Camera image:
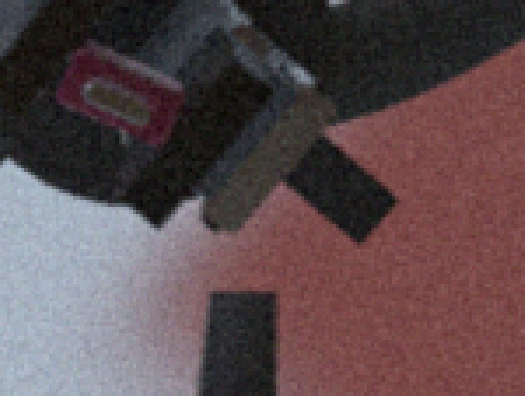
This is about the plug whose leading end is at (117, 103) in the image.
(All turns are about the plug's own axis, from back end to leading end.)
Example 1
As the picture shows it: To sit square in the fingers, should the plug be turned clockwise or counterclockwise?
clockwise

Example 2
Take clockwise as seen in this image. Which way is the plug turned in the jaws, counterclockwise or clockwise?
counterclockwise

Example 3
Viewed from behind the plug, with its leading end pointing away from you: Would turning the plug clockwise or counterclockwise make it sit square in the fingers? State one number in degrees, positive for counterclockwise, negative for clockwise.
16
